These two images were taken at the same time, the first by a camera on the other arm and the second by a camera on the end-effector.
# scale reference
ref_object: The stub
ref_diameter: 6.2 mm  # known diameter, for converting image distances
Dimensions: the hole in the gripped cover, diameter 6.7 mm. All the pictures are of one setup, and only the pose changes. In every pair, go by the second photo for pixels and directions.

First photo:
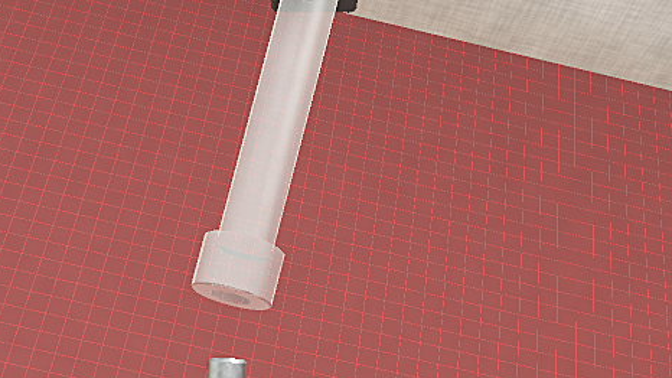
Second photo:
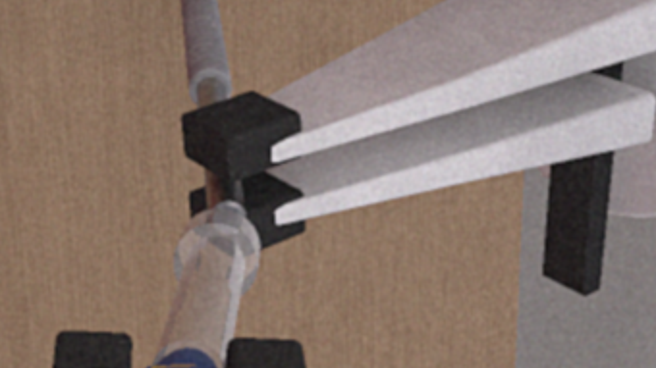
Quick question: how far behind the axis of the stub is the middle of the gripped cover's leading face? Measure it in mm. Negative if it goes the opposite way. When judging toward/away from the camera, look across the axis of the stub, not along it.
0
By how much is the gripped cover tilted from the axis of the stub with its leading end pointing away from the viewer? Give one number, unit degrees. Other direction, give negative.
13
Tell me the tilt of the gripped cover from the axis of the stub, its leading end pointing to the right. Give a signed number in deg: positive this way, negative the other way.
6

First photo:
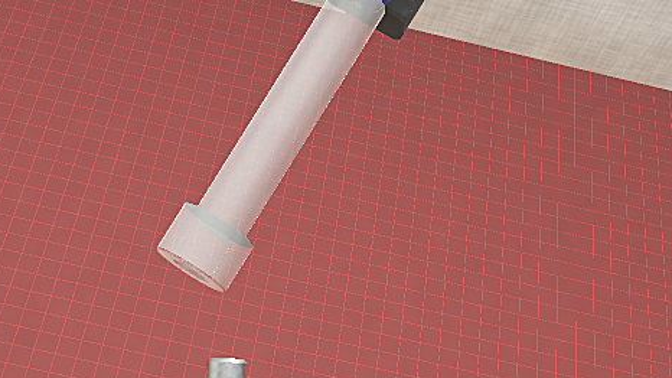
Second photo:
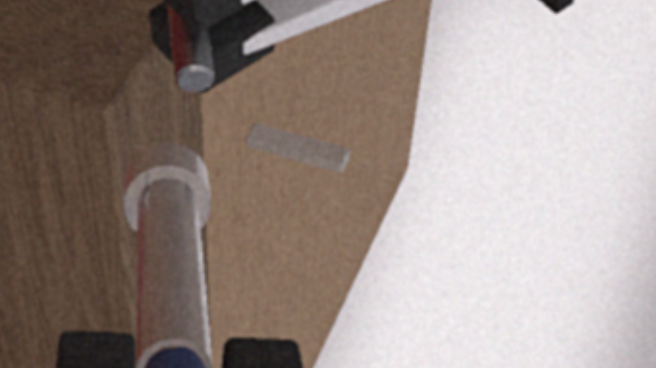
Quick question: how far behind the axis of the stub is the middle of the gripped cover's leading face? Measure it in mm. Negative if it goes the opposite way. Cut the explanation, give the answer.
6
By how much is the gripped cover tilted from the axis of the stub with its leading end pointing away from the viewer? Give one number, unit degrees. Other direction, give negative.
29
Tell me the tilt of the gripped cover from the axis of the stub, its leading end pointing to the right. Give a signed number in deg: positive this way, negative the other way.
1

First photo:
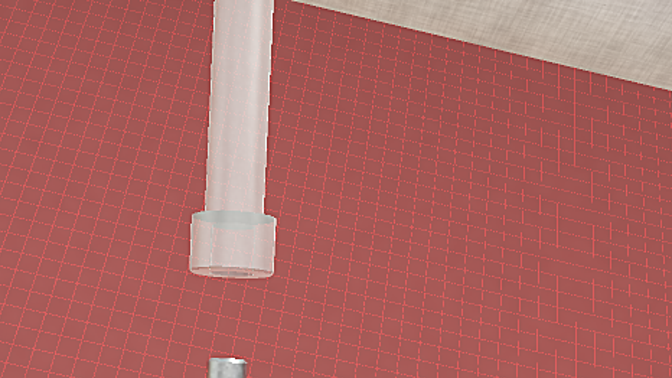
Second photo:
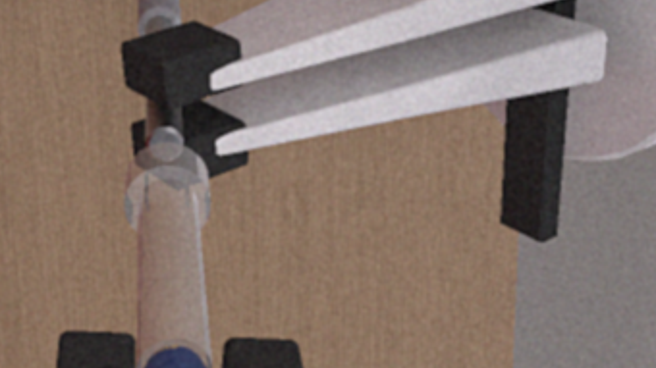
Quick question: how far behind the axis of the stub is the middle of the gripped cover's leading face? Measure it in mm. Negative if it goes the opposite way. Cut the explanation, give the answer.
0
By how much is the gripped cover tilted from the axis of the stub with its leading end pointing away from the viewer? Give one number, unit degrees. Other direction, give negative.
0
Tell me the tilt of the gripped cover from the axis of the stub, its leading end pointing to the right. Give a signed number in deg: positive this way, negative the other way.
0
